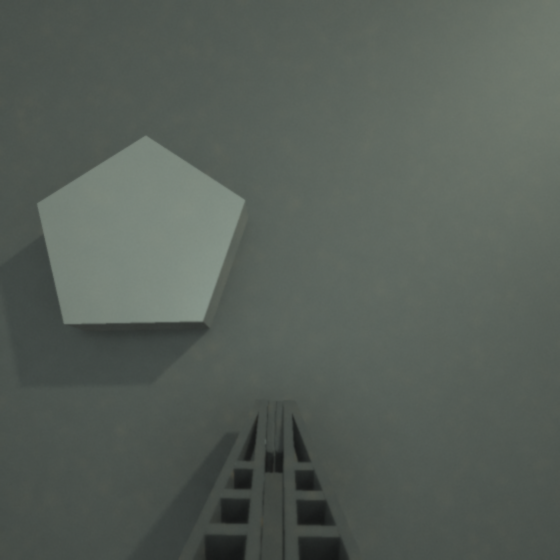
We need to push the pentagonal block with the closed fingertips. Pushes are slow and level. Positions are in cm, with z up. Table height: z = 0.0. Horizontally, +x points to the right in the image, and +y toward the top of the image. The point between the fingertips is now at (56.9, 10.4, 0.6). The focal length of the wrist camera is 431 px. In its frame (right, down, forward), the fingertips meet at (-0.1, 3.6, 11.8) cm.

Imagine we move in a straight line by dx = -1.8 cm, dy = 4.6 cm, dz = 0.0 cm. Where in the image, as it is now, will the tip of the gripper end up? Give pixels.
(216, 252)

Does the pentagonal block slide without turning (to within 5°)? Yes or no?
No
